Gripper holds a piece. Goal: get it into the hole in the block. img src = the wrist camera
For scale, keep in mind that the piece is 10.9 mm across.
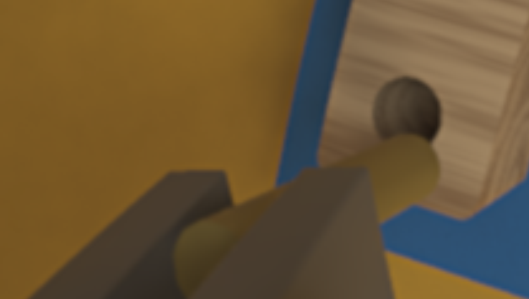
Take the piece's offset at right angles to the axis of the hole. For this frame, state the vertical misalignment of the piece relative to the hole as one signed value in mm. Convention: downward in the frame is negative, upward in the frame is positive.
-7.8 mm

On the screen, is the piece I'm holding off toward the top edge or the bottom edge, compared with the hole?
bottom

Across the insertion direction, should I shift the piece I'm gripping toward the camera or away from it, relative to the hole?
I should shift it toward the camera.
